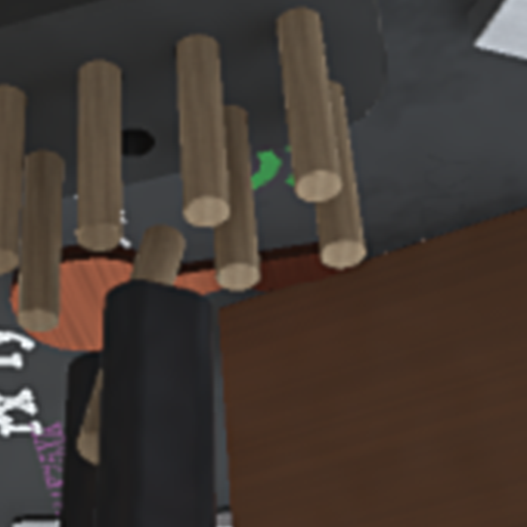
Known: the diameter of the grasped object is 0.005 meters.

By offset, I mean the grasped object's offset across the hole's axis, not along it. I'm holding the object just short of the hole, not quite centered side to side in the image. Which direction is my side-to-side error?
Rightward.

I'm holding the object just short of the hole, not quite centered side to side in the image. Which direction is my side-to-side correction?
Leftward.

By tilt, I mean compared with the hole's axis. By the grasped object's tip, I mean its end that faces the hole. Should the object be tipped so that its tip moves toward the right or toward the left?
Its tip should move toward the left.

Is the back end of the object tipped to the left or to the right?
left

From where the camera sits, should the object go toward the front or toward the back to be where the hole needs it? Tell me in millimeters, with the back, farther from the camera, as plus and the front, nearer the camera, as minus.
+3.8 mm

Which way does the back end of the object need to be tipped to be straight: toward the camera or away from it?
The back end needs to be tipped away from the camera.

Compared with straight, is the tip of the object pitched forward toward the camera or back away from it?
The tip is pitched back away from the camera.

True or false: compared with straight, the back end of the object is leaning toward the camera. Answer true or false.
true
